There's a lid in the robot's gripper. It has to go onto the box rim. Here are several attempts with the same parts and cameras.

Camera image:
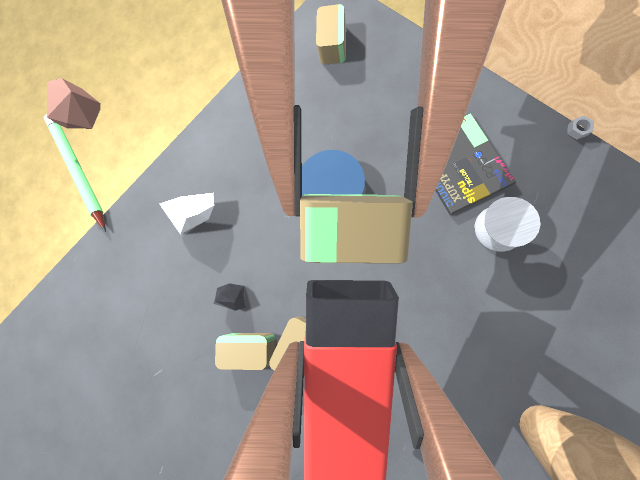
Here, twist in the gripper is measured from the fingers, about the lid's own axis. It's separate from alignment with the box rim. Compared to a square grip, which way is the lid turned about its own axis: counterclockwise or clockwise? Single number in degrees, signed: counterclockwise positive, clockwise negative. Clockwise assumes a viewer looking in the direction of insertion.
0

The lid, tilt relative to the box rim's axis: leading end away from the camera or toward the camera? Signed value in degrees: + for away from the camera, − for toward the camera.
0

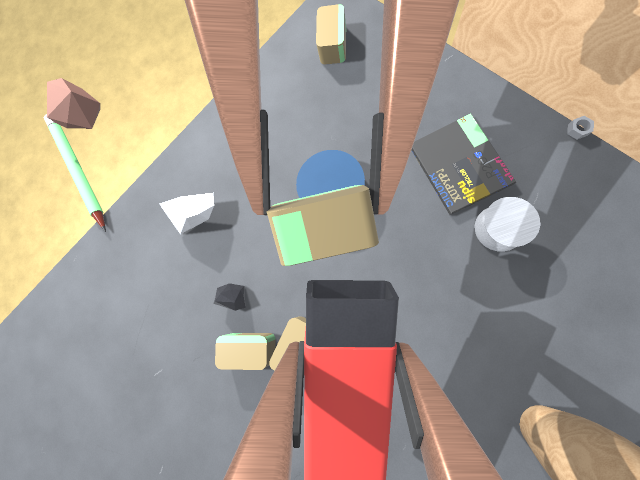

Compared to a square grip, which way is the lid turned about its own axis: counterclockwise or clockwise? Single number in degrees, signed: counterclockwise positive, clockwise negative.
-4

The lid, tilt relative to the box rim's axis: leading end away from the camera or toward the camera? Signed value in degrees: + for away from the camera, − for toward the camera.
1

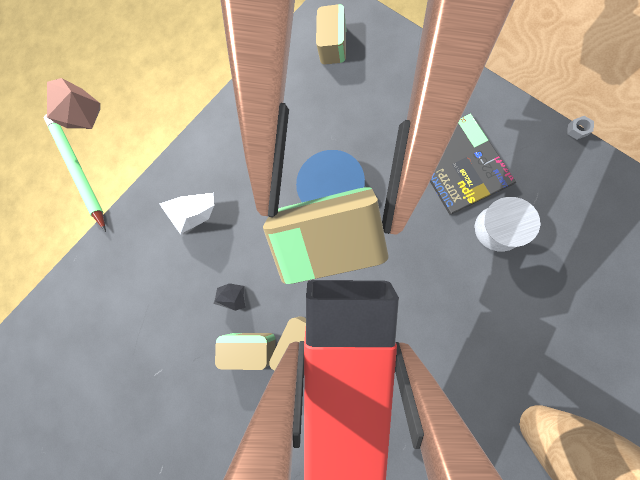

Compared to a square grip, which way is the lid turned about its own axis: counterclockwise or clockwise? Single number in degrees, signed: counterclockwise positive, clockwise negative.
2

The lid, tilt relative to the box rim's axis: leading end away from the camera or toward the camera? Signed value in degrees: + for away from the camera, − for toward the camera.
9

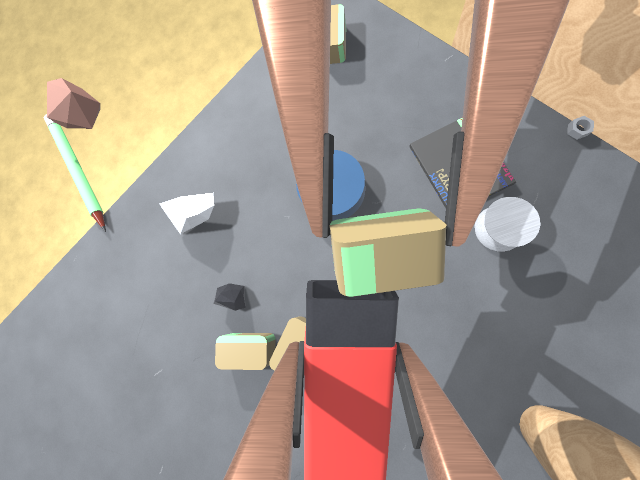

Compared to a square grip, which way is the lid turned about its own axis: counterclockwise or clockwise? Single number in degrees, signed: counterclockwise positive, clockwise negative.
18

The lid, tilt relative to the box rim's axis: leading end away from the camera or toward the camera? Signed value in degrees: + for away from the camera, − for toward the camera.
10

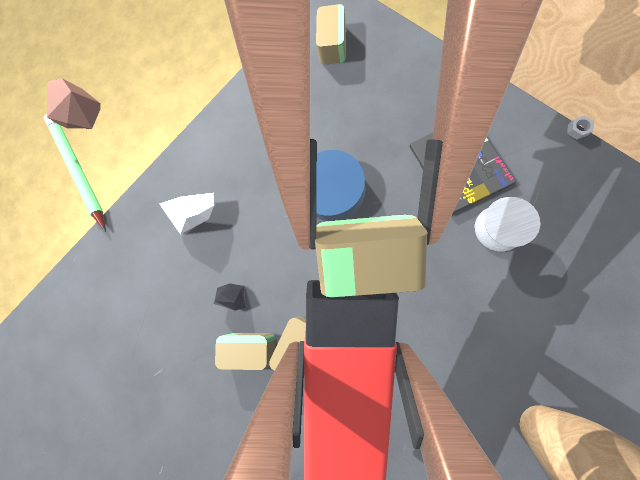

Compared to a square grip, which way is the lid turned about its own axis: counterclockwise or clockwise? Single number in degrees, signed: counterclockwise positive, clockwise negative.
-9

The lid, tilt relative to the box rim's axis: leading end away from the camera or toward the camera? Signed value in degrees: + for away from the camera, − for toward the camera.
9

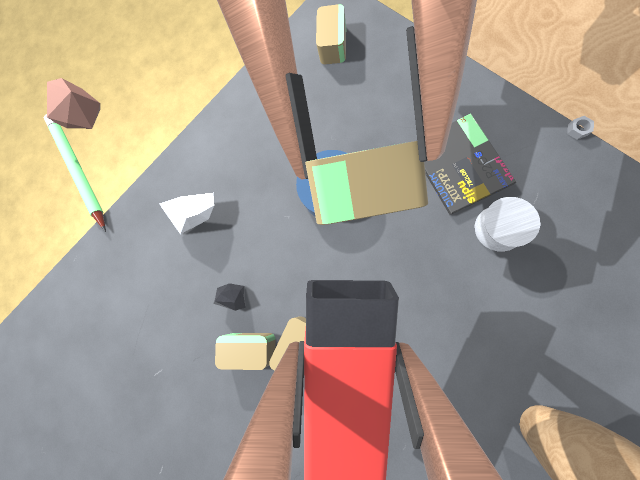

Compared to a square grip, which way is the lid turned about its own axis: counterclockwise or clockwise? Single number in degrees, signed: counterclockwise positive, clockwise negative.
32

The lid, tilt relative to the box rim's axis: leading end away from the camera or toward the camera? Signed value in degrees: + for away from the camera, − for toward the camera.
1

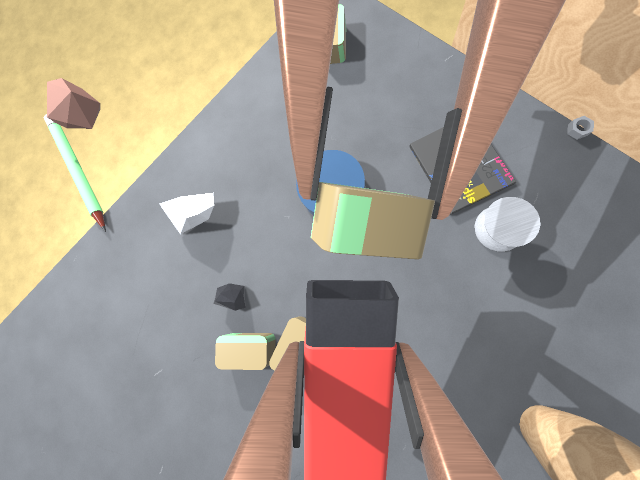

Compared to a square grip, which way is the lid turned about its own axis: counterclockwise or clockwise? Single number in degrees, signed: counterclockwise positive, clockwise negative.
16

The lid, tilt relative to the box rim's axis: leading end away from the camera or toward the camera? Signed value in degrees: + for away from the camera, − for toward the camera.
-3

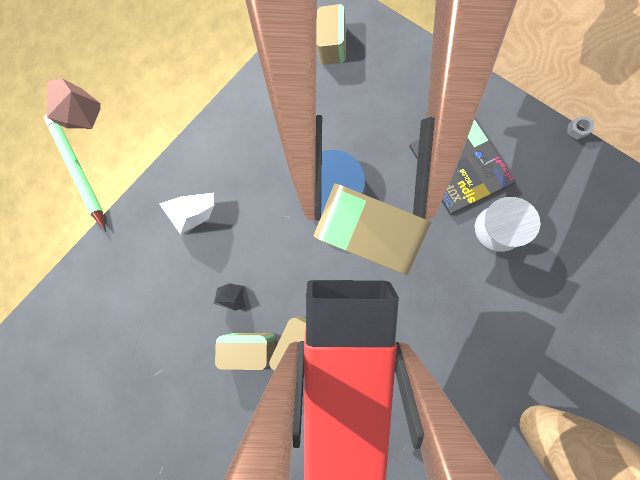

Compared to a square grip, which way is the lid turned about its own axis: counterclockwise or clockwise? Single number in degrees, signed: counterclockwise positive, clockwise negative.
-5

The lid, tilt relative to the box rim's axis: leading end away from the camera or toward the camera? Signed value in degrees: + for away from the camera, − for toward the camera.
-10
